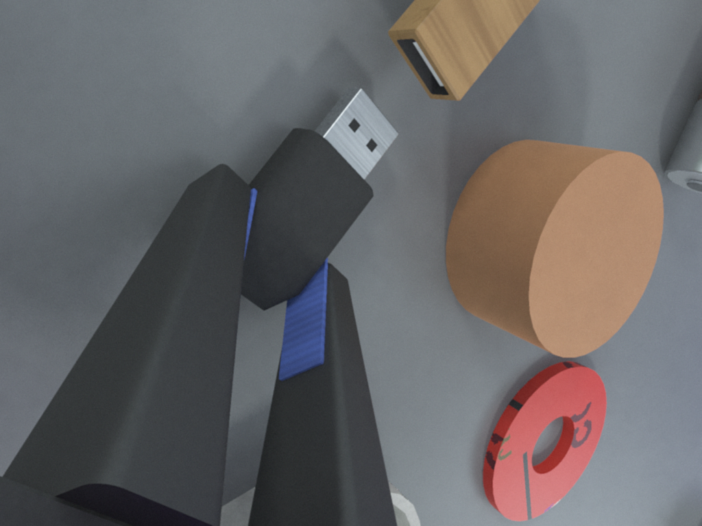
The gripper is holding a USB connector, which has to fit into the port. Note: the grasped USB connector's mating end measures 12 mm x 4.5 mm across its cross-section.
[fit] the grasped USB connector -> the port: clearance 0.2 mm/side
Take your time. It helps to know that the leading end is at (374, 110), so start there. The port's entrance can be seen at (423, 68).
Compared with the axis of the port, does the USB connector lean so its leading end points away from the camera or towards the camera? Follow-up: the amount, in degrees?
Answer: towards, 1.0 degrees
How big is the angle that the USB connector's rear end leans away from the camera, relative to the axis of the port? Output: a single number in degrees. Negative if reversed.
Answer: 1.0
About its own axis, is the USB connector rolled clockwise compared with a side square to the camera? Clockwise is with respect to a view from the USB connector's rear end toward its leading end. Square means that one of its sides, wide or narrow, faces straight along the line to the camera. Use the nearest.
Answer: yes
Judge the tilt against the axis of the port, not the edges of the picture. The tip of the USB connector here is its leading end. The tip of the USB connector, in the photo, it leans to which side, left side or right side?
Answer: left
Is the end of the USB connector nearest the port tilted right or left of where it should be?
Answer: left
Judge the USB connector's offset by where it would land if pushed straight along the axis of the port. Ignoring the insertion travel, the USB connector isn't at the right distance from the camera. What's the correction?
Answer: Bring it closer to the camera.
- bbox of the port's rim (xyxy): [395, 38, 449, 95]
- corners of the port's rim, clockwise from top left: (395, 39), (414, 38), (449, 95), (431, 94)
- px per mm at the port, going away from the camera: 2.9
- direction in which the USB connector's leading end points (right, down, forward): [0.59, -0.80, 0.13]
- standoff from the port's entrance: 8.2 mm
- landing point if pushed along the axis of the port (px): (401, 78)
